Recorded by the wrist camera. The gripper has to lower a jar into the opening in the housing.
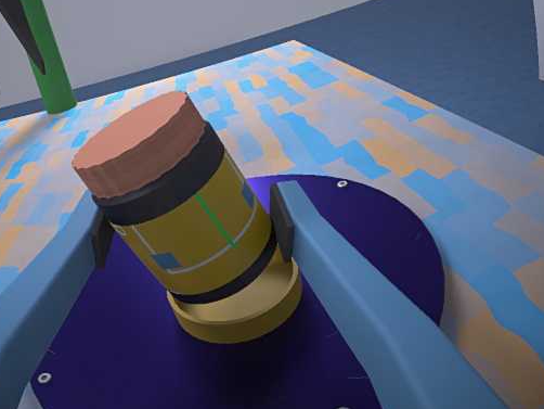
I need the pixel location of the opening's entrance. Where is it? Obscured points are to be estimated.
[231, 275]
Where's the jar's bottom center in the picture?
[222, 259]
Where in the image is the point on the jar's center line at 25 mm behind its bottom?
[190, 216]
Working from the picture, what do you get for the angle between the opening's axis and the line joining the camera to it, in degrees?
48°
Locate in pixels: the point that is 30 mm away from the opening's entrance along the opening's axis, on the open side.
[214, 224]
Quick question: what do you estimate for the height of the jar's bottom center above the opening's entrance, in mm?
19.4 mm
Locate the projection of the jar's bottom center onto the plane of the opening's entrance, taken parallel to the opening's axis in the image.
[233, 291]
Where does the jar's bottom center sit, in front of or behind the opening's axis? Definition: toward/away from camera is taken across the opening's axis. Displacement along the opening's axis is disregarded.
In front
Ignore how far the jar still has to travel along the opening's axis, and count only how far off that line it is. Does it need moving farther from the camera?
Yes.
